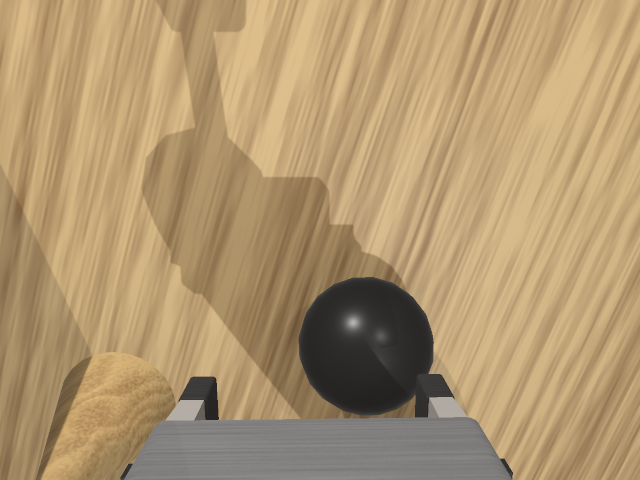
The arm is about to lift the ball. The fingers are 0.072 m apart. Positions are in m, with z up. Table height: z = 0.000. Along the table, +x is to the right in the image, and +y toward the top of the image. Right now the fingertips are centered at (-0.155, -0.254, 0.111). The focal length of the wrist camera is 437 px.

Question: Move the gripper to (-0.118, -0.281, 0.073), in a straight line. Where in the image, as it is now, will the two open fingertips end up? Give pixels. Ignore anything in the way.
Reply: (319, 404) and (474, 402)

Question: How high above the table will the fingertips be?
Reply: 0.073 m

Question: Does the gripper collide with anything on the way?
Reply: No.
